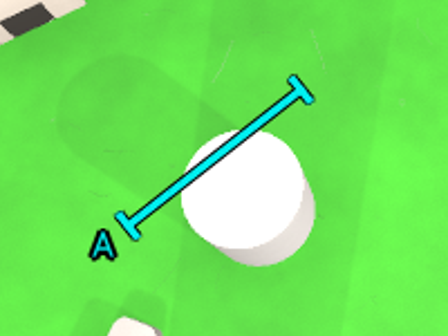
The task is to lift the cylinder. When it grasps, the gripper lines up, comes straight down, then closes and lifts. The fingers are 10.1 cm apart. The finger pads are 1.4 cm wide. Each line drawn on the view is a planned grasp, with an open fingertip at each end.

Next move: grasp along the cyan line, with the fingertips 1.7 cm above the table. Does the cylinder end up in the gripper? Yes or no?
No
